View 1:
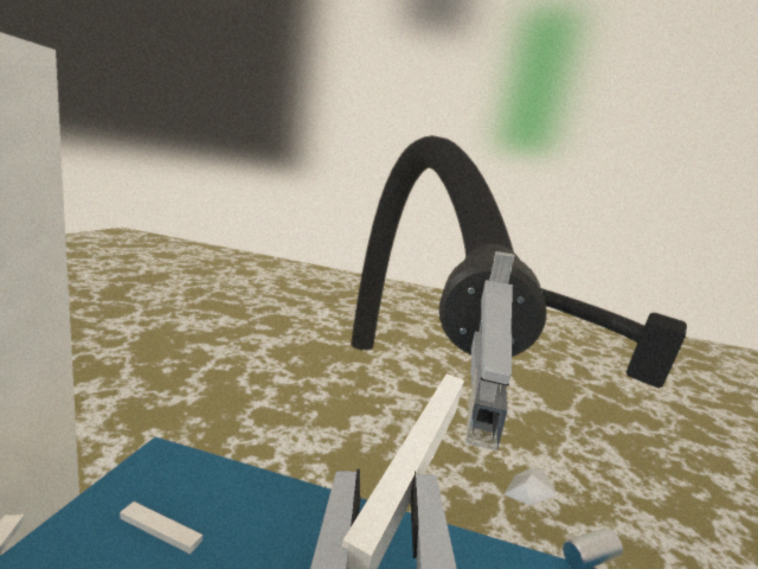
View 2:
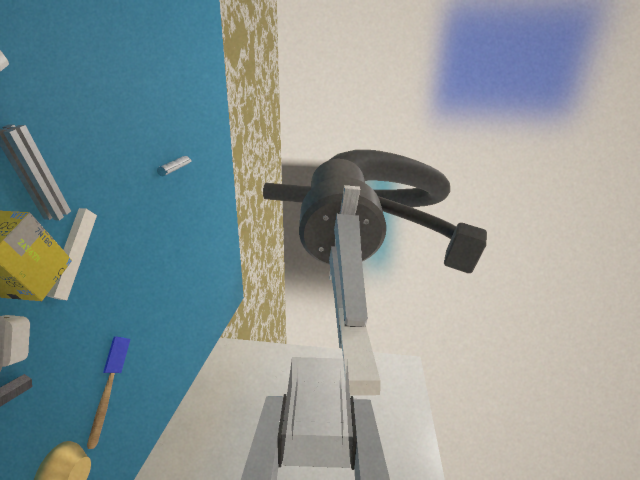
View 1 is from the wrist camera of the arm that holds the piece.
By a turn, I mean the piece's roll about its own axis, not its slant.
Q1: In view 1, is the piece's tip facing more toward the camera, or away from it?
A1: Away
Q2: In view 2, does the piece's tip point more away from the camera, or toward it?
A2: Toward
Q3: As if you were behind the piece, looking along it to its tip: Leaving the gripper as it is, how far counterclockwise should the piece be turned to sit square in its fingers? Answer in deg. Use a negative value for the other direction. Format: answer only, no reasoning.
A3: 9
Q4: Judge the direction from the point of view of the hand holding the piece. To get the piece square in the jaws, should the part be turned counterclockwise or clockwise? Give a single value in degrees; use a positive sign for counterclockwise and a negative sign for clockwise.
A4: 9
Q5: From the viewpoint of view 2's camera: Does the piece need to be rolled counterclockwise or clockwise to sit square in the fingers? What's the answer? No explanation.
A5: Clockwise
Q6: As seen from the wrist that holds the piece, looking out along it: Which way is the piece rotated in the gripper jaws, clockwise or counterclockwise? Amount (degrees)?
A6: 9 degrees clockwise
